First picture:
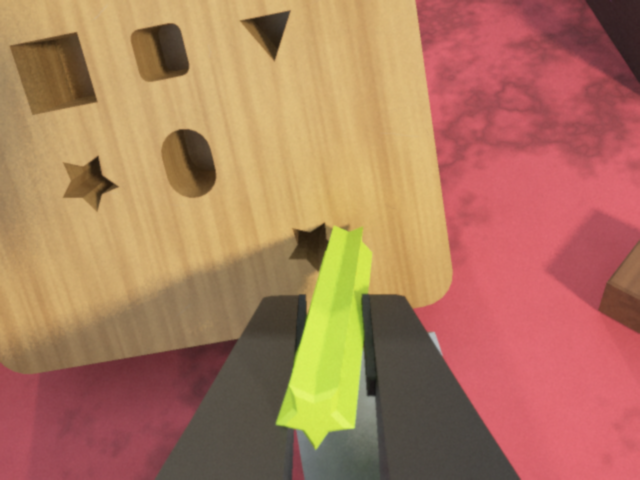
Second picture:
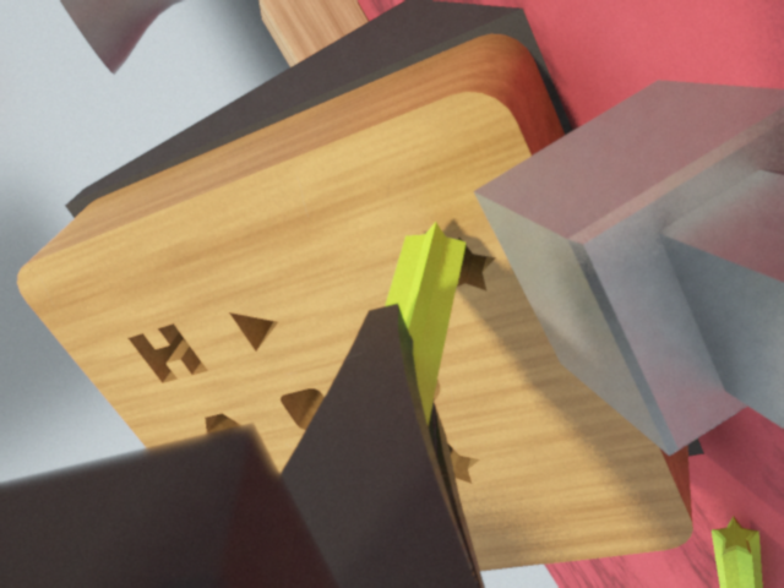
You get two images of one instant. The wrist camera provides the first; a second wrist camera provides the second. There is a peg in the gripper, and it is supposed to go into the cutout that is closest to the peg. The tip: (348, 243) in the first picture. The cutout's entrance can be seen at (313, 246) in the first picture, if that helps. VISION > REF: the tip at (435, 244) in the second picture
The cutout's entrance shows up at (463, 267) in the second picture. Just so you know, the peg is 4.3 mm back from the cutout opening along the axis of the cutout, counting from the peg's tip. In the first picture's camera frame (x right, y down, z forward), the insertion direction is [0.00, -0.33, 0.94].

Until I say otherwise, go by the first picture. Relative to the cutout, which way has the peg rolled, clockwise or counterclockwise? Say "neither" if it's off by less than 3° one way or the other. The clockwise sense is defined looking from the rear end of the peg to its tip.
Clockwise
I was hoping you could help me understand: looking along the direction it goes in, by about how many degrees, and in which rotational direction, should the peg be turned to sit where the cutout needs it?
10° counterclockwise
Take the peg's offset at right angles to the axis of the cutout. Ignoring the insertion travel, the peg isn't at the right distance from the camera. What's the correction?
Move it farther from the camera.
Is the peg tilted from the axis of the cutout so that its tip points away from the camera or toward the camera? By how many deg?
1° toward
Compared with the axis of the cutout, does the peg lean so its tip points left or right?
Right
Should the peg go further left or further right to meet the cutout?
left
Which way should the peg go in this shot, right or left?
It should go left.
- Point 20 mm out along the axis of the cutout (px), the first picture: (311, 281)
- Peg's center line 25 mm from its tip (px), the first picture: (339, 291)
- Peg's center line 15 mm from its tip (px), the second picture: (421, 303)
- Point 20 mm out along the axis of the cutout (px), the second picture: (442, 336)
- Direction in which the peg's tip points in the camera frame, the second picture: [0.19, -0.65, 0.74]
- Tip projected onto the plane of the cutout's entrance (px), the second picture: (440, 231)
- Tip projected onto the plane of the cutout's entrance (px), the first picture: (348, 237)
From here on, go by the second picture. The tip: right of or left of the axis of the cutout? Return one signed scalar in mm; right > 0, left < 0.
-5.7
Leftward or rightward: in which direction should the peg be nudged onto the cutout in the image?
Rightward
